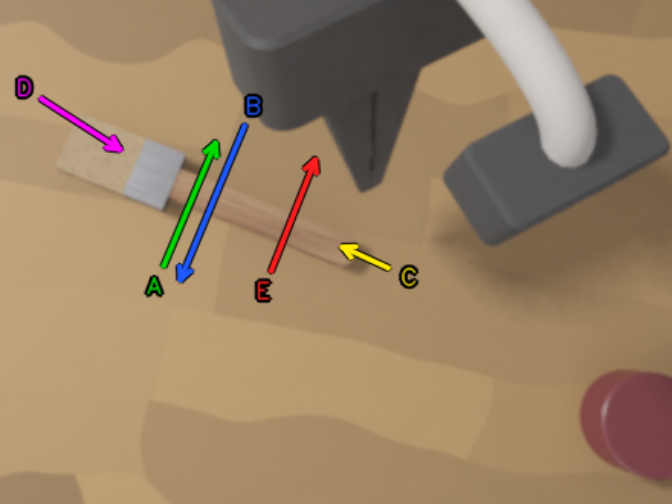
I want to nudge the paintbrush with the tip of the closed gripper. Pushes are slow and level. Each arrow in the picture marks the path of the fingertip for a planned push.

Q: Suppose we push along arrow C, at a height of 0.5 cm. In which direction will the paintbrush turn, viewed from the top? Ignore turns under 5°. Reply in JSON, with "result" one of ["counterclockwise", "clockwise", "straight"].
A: {"result": "straight"}
